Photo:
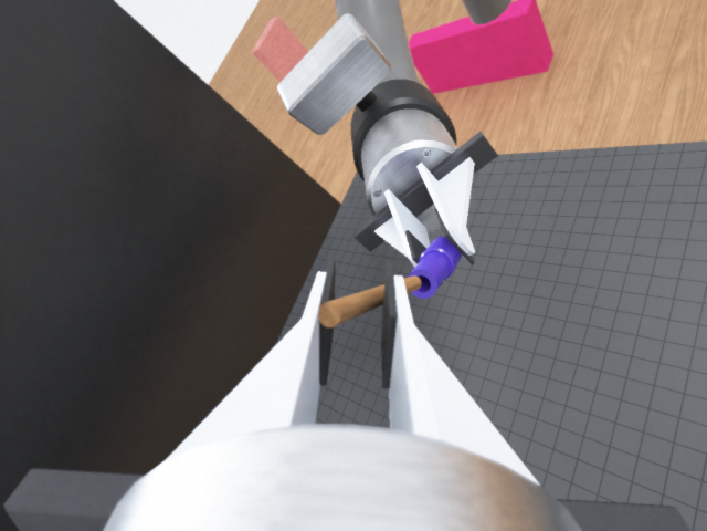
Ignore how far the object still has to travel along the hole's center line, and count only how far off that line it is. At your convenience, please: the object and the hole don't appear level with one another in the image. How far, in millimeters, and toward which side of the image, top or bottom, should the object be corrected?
Toward the bottom, 5.0 mm
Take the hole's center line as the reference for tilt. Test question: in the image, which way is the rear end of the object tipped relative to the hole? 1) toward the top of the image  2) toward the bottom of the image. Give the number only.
1
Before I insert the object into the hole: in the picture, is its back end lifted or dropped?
Lifted
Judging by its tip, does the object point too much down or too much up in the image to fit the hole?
down
